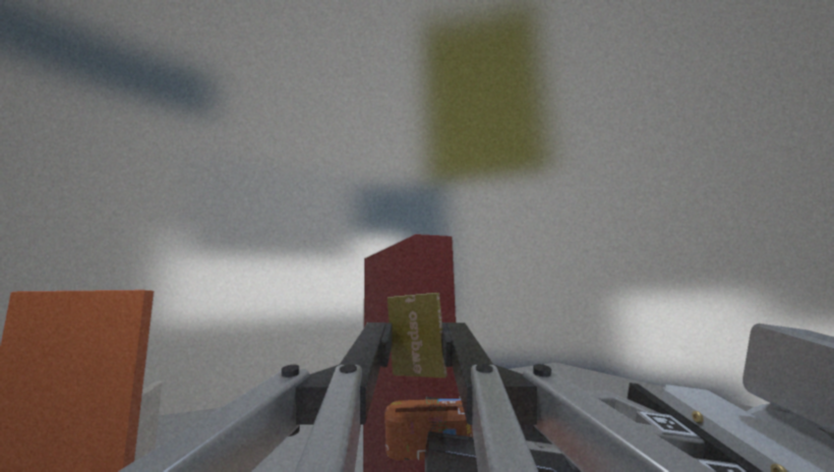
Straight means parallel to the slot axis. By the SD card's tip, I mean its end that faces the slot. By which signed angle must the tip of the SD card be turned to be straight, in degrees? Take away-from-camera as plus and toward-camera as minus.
+12°
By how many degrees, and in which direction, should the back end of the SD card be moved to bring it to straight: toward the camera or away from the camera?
12°, toward the camera
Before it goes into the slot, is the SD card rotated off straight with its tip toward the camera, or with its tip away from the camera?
It's rotated with its tip toward the camera.
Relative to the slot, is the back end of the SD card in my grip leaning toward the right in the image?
No
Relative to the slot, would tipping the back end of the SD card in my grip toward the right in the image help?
Yes
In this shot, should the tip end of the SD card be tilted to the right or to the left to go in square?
It should be tilted to the left.
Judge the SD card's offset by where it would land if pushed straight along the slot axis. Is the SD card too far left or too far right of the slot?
left
